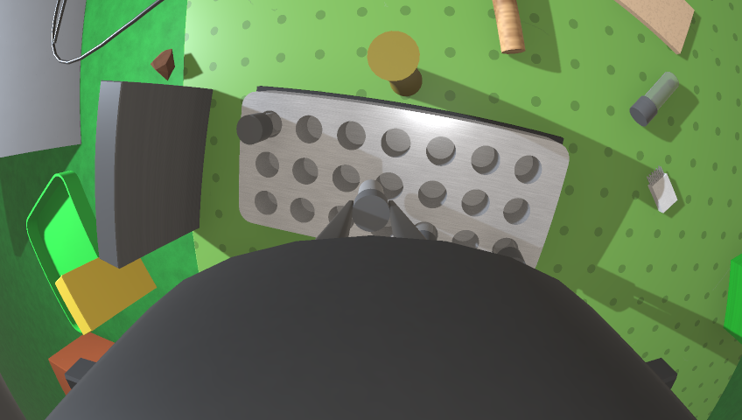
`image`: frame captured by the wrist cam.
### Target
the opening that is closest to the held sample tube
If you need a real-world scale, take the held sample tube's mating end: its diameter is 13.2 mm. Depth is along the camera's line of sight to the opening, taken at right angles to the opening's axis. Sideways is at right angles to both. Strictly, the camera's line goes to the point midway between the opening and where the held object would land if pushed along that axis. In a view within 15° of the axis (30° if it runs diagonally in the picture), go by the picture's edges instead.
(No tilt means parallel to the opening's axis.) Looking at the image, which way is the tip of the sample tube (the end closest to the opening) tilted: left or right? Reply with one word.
left
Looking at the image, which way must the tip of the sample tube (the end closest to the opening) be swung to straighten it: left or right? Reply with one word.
right
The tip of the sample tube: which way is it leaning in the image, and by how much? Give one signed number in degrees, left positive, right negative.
7°
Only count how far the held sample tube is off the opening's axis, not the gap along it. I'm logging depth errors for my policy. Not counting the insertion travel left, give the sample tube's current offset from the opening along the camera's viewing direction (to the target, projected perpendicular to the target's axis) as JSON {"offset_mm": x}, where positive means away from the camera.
{"offset_mm": 4.1}
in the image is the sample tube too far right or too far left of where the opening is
too far left
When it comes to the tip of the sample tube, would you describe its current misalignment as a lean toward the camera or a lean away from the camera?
Away
